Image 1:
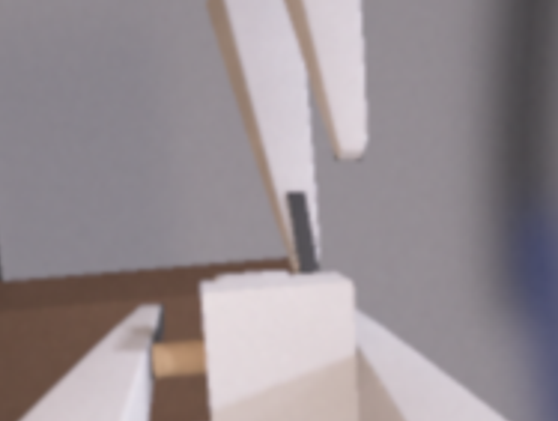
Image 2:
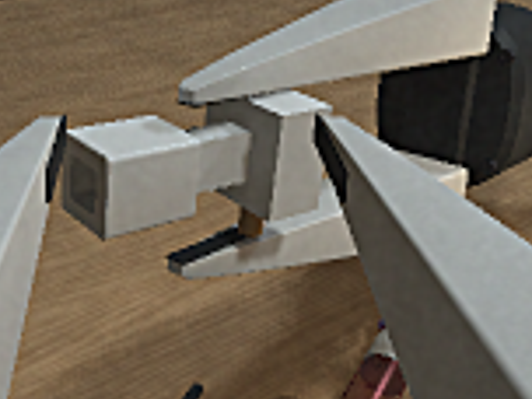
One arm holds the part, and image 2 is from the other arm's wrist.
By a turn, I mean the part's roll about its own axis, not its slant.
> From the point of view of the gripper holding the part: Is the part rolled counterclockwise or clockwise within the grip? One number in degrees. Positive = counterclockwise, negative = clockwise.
4

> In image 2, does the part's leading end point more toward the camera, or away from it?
Toward
